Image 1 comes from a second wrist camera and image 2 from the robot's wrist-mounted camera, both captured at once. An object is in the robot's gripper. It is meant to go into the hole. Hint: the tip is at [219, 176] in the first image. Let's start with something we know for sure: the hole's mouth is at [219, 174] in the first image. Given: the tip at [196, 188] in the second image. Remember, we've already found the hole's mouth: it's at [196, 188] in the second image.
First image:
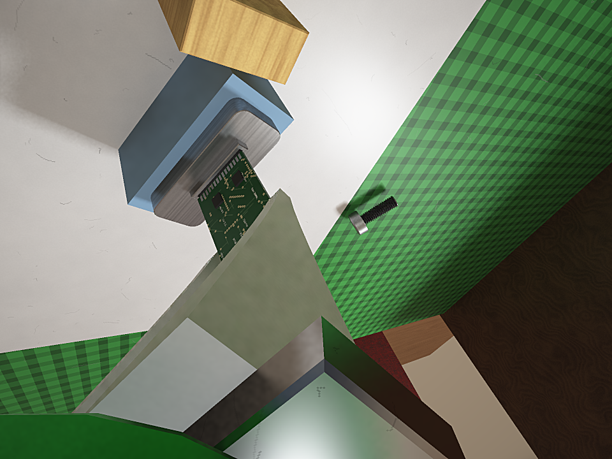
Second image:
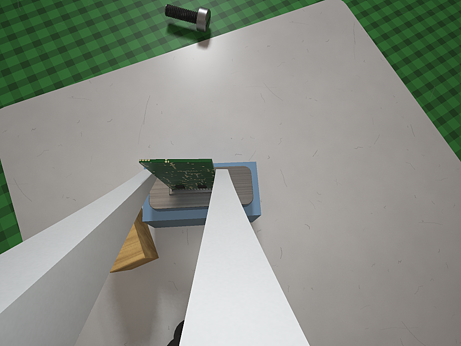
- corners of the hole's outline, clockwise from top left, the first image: [239, 148], [242, 150], [200, 197], [197, 196]
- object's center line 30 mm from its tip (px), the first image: [239, 216]
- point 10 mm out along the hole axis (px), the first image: [224, 188]
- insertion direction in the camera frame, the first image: [-0.39, -0.74, 0.55]
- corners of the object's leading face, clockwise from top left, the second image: [172, 187], [219, 187], [219, 189], [172, 189]
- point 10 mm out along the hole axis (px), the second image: [195, 185]
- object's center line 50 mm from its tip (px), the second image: [182, 170]
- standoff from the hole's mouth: 1.6 mm
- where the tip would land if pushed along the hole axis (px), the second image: [196, 189]
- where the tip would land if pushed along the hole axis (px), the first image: [219, 174]

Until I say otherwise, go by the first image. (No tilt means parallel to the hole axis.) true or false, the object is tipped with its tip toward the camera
false

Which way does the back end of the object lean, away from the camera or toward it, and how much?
Toward the camera, 5 degrees.

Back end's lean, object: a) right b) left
a

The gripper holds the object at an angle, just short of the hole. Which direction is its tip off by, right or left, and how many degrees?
Left, 3 degrees

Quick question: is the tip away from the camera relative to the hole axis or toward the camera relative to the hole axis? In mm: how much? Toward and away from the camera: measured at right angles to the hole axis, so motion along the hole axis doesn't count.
toward, 0.2 mm

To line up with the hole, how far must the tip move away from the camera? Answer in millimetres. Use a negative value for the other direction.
+0.2

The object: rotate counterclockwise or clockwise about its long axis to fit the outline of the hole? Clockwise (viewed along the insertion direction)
counterclockwise

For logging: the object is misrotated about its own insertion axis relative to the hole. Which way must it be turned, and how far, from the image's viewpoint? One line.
counterclockwise 4 degrees
